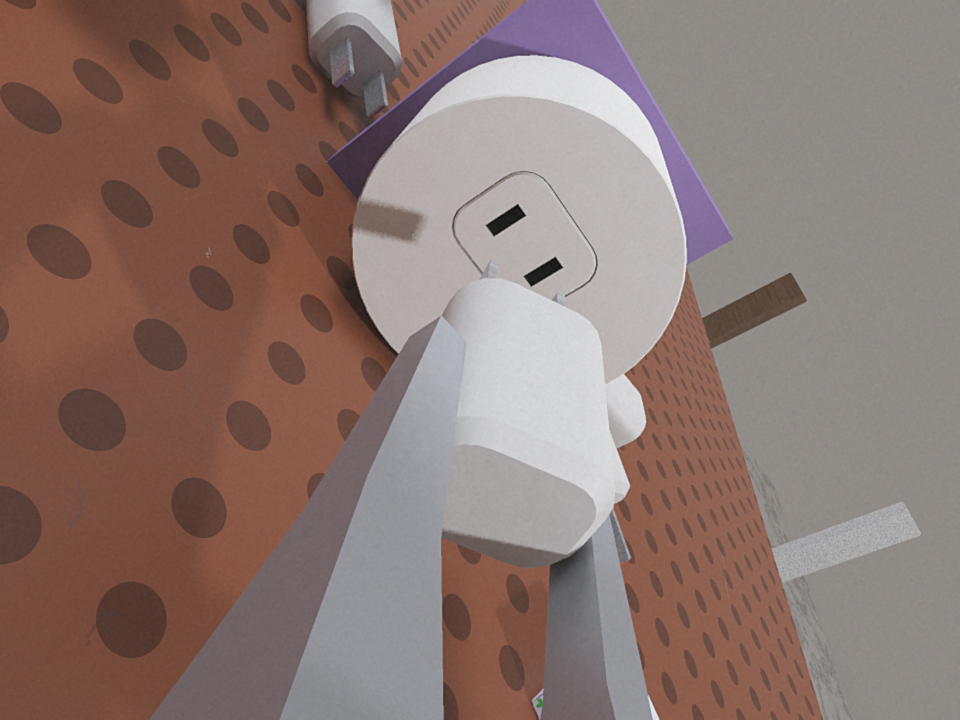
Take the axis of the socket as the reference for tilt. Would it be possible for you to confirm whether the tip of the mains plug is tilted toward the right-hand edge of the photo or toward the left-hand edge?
It is tilted toward the left-hand edge.
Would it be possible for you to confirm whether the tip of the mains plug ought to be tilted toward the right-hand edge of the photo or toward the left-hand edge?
It ought to be tilted toward the right-hand edge.
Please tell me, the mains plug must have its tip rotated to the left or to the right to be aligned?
To the right.
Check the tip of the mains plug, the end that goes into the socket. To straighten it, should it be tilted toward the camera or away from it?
Away from it
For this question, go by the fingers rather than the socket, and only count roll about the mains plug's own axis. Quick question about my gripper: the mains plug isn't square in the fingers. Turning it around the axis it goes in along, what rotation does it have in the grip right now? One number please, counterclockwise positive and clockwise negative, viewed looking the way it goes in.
25°
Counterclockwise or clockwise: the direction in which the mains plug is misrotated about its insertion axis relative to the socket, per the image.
counterclockwise
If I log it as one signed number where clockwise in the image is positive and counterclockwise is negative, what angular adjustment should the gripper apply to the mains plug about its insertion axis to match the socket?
27°
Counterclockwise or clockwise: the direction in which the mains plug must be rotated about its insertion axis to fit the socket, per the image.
clockwise
